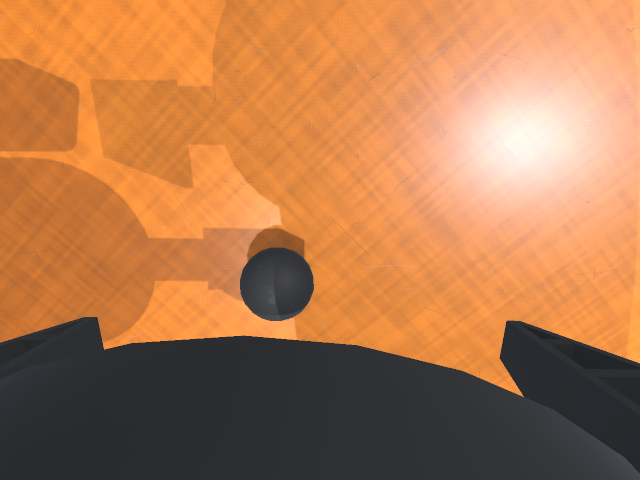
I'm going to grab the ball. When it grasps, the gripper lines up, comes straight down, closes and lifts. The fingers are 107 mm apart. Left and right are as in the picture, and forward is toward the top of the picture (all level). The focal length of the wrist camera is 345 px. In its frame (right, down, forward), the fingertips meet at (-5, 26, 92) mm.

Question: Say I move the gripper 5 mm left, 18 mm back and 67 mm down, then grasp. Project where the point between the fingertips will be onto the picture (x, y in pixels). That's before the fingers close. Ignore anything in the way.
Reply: (298, 290)

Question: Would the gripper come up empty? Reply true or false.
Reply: false

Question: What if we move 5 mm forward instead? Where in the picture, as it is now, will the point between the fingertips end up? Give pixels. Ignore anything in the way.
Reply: (301, 321)

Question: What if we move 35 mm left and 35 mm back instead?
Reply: (186, 440)

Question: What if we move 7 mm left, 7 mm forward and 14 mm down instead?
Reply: (281, 290)

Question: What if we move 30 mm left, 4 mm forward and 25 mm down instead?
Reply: (214, 284)
